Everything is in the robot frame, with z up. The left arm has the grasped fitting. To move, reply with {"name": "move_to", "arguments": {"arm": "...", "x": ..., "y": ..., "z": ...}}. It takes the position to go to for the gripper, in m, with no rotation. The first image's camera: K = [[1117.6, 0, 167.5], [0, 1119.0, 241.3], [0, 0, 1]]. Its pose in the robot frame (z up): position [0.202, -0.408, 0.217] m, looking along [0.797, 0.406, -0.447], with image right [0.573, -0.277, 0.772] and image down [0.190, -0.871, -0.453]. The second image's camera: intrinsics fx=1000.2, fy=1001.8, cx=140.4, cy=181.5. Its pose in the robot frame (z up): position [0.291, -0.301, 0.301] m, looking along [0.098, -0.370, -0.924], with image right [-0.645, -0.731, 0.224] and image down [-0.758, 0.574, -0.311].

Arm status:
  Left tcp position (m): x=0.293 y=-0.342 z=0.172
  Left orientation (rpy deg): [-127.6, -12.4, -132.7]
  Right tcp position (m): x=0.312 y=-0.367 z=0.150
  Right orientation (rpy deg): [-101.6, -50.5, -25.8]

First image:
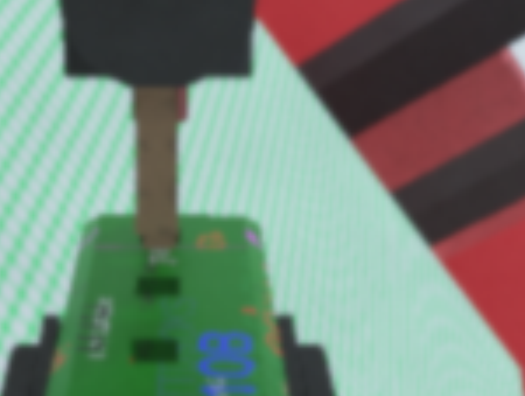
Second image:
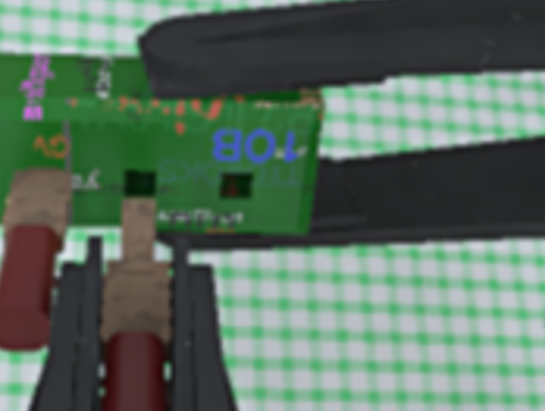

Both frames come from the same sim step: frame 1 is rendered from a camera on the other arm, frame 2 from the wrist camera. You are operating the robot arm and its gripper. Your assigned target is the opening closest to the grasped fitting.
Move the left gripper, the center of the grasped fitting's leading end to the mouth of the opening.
{"name": "move_to", "arguments": {"arm": "left", "x": 0.297, "y": -0.347, "z": 0.168}}
